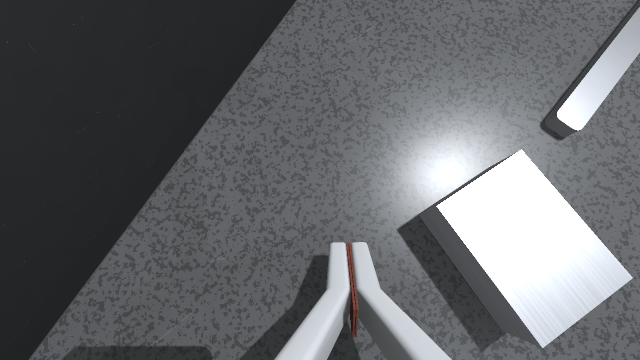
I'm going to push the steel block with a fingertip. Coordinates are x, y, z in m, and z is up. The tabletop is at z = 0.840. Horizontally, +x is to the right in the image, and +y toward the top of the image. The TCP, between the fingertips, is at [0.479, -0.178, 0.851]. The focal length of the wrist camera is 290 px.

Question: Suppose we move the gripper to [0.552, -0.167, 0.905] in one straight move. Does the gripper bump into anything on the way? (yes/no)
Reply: no

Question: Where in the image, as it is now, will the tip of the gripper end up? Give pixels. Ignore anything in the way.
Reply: [612, 217]

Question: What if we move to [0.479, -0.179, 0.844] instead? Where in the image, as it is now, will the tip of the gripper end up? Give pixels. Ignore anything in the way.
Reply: [347, 257]

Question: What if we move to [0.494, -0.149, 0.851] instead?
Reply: [376, 193]
